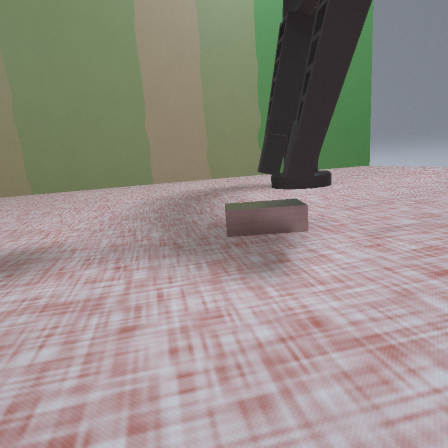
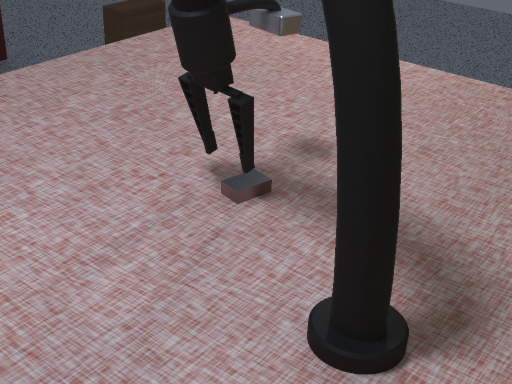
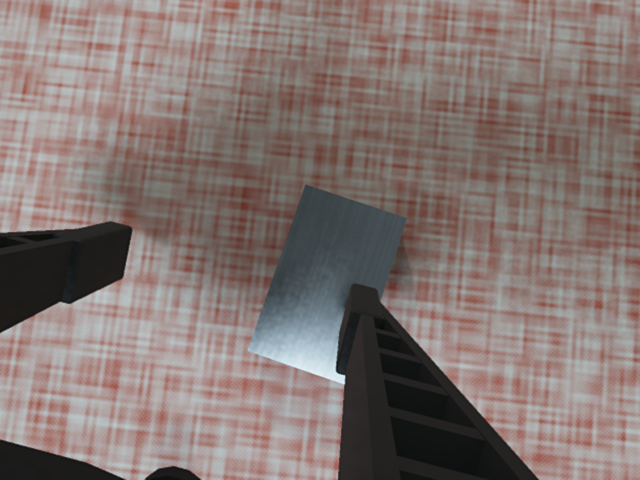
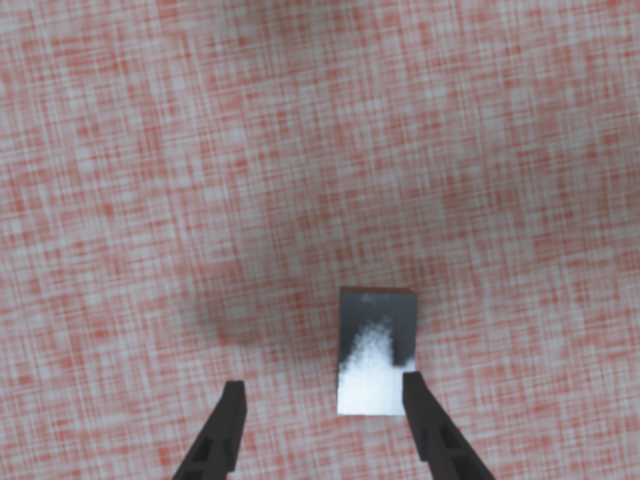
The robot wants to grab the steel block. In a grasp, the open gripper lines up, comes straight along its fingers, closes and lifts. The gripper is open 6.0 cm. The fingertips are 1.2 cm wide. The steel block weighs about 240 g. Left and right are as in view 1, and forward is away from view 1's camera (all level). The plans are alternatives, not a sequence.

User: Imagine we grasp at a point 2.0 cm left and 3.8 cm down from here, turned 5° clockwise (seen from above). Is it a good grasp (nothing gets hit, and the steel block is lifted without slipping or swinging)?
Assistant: No

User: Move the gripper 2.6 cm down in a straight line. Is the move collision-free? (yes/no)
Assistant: no

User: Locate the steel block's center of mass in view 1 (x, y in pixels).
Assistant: [263, 216]

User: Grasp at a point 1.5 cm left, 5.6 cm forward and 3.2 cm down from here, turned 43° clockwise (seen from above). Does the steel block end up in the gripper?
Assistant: No

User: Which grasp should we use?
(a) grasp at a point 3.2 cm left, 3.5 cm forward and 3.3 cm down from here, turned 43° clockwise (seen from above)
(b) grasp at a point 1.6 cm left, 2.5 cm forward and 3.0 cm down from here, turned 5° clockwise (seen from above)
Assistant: (b)

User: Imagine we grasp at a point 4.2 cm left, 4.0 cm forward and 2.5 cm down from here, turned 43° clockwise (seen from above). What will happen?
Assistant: It slips out as the fingers close.

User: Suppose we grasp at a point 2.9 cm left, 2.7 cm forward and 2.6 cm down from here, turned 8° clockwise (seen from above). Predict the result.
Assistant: It's held firmly, and lifts cleanly.

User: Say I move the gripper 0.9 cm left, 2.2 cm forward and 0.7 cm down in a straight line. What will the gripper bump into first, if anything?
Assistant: Nothing

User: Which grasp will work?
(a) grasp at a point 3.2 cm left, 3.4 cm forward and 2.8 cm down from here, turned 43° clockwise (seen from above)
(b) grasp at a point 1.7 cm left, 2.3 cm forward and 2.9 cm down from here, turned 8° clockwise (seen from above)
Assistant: (b)

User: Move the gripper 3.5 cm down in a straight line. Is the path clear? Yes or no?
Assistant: No

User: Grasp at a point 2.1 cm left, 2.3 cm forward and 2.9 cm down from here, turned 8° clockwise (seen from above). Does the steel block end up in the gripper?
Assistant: Yes.

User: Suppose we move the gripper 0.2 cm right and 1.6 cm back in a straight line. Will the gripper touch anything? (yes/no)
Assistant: no

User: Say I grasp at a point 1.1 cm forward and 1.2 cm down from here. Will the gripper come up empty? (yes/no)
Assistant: yes

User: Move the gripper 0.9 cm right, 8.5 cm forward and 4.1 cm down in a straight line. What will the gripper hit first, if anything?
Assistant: The steel block

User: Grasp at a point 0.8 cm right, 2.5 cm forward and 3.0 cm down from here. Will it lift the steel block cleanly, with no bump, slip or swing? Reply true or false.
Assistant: true
